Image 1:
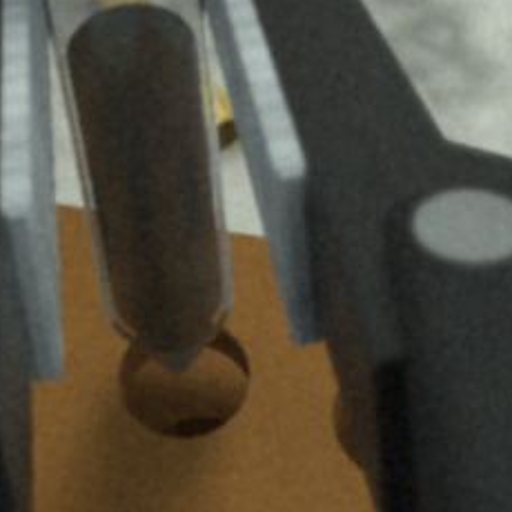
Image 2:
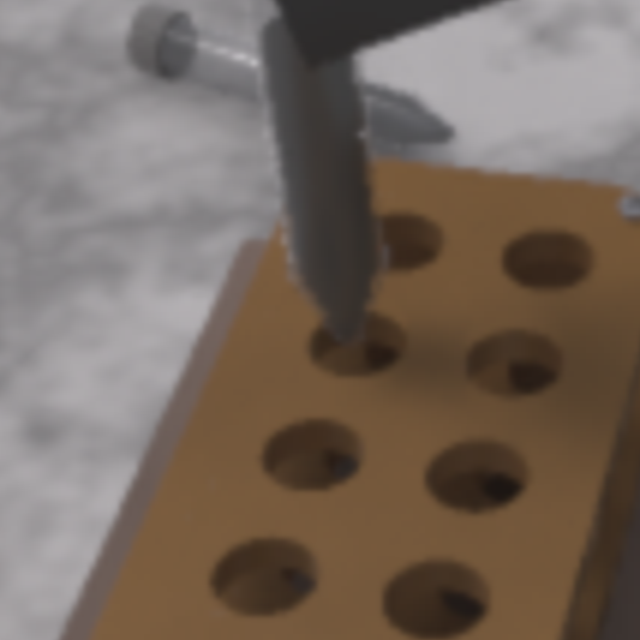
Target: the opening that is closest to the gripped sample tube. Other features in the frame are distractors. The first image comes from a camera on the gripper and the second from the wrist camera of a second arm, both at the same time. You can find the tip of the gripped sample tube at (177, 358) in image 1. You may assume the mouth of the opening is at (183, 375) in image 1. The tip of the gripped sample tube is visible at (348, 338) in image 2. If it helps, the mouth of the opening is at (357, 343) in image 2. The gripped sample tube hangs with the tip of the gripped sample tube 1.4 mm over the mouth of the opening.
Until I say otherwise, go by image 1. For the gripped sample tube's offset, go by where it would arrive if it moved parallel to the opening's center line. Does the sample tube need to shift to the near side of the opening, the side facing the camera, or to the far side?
near
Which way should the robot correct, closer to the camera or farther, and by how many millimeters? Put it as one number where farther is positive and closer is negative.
-1.0 mm
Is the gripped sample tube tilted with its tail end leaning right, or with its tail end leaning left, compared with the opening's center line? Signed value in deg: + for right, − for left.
1.4
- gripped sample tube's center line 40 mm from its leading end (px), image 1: (135, 80)
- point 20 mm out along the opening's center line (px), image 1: (160, 252)
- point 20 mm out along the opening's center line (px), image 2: (339, 216)
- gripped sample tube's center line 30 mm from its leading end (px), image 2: (319, 136)
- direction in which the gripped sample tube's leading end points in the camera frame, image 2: [0.01, 0.63, 0.78]
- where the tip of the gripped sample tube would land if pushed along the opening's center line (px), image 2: (349, 346)
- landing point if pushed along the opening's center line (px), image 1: (179, 366)
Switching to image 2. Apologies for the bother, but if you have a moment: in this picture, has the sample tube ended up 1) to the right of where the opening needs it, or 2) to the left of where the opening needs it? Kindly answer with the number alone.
2
